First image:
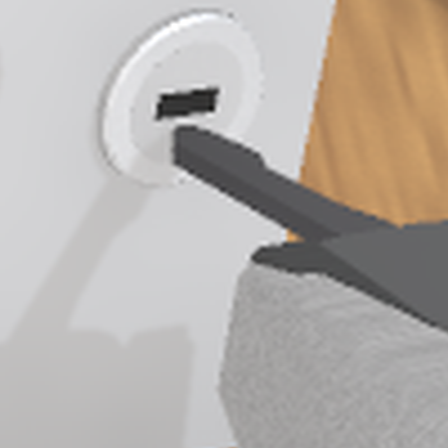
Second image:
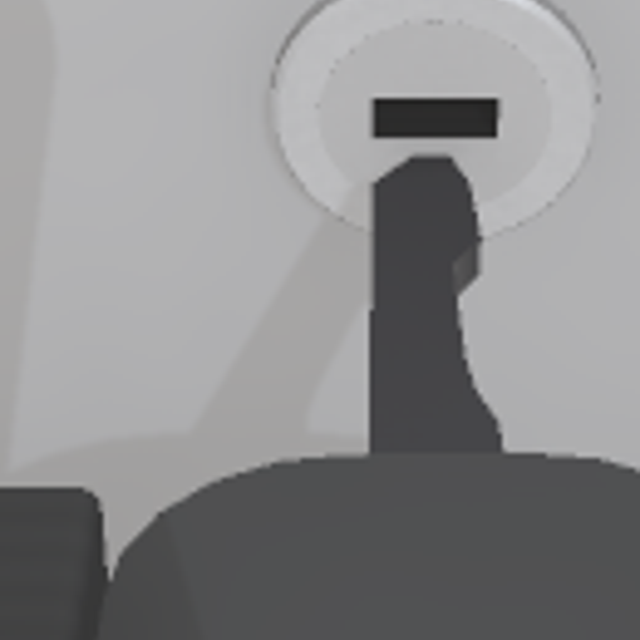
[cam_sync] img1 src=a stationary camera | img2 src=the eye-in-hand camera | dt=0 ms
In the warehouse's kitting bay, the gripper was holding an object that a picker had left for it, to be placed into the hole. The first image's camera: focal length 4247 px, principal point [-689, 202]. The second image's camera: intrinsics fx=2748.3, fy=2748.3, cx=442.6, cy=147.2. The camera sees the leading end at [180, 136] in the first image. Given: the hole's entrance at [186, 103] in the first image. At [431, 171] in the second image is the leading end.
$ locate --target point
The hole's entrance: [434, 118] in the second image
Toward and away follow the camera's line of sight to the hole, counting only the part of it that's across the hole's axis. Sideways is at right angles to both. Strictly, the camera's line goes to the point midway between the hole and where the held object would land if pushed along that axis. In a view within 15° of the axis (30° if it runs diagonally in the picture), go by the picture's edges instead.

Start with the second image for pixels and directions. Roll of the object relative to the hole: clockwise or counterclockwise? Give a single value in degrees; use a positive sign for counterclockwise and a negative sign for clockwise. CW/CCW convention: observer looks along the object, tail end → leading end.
0

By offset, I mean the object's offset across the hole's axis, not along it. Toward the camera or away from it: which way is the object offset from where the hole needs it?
Away

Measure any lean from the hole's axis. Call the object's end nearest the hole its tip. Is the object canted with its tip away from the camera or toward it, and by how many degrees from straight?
Tip away from the camera, 6°

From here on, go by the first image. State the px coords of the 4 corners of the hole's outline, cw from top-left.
[158, 94], [219, 86], [214, 111], [154, 120]

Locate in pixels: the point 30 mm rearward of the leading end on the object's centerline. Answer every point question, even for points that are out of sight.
[397, 258]

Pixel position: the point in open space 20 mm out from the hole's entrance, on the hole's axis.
[322, 203]

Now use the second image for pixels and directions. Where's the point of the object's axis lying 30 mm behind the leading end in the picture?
[439, 522]

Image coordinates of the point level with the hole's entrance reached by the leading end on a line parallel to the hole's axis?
[431, 168]

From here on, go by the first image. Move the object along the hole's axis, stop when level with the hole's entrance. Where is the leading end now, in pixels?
[179, 135]

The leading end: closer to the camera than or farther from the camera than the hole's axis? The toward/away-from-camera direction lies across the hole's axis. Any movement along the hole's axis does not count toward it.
farther
